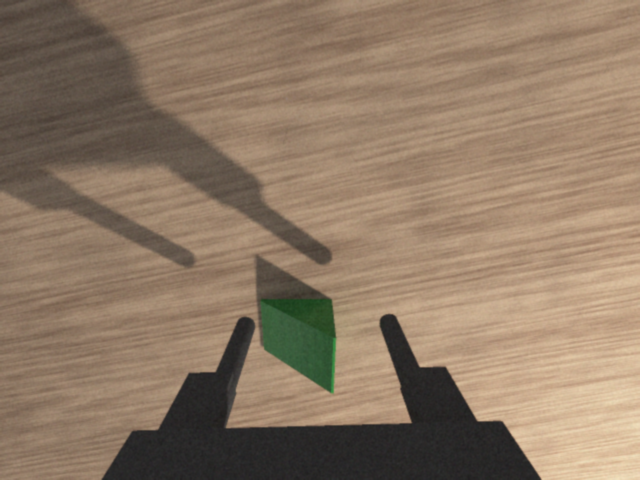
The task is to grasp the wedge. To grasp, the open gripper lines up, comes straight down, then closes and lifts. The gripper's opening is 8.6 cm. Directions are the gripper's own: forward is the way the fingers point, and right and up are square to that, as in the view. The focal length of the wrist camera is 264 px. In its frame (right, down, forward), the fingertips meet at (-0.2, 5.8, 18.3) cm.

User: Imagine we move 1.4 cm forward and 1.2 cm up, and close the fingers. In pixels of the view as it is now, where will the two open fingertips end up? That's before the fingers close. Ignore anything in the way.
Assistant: (257, 299) and (375, 297)

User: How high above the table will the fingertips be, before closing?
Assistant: 2.5 cm

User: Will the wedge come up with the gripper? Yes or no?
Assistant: No
